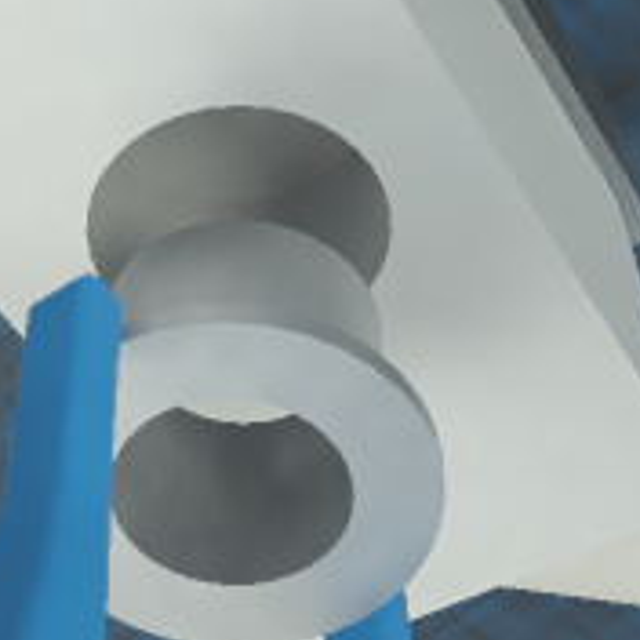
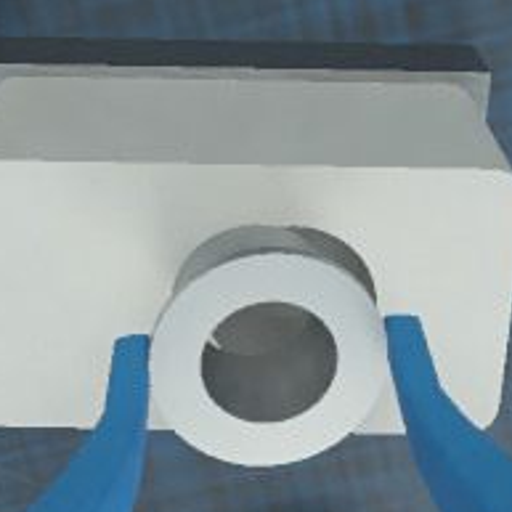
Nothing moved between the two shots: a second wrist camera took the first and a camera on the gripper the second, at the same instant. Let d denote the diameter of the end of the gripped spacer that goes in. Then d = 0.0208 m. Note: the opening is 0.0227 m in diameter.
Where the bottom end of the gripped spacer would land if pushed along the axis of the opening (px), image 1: [240, 295]
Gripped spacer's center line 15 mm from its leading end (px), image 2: [266, 354]
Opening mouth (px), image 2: [290, 304]
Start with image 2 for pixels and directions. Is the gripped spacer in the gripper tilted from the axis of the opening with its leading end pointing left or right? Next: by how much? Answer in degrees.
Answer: Left, 5.0°
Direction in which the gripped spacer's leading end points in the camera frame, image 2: [-0.08, -0.42, 0.90]
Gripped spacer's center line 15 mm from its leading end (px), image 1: [232, 473]
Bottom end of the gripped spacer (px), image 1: [240, 337]
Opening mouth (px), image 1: [238, 232]
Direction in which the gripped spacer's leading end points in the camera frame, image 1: [0.06, -0.51, 0.86]
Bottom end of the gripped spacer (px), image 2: [252, 299]
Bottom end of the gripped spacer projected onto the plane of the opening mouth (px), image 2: [251, 283]
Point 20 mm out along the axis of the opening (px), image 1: [241, 421]
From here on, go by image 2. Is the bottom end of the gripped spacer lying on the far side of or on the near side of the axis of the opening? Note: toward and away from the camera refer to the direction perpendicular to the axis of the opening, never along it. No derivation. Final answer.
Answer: Near side
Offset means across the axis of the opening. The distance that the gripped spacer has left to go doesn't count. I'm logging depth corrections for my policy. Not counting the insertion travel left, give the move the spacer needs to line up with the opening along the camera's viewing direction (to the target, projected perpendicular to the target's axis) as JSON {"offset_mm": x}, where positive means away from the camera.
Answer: {"offset_mm": 3.6}
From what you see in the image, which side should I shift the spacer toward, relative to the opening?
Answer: The right
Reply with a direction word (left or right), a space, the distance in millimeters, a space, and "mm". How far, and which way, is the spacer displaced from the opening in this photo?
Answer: left 4.9 mm
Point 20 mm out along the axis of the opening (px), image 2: [299, 379]
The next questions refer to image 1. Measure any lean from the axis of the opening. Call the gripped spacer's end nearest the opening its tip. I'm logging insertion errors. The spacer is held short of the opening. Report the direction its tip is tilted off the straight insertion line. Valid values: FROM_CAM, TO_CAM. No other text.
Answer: FROM_CAM
